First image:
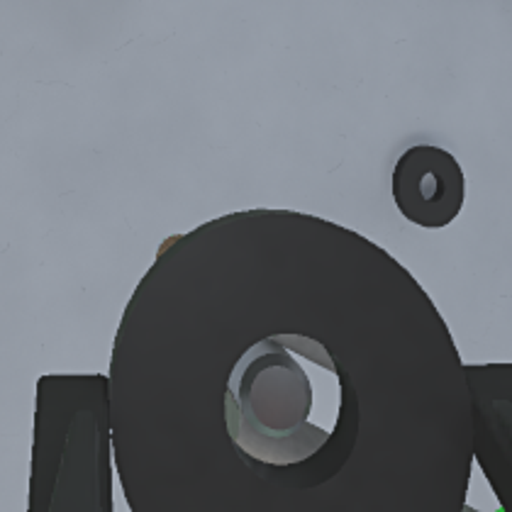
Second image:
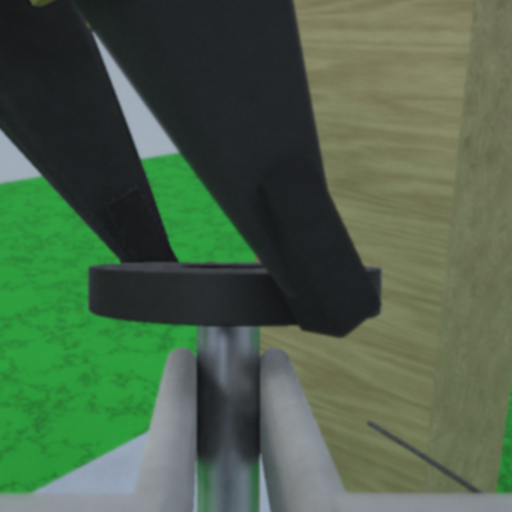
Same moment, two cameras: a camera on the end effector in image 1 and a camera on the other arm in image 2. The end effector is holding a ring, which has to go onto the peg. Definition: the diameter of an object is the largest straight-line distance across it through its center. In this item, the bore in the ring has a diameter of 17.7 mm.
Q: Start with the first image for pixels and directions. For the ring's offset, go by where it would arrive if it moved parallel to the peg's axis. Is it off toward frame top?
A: Yes
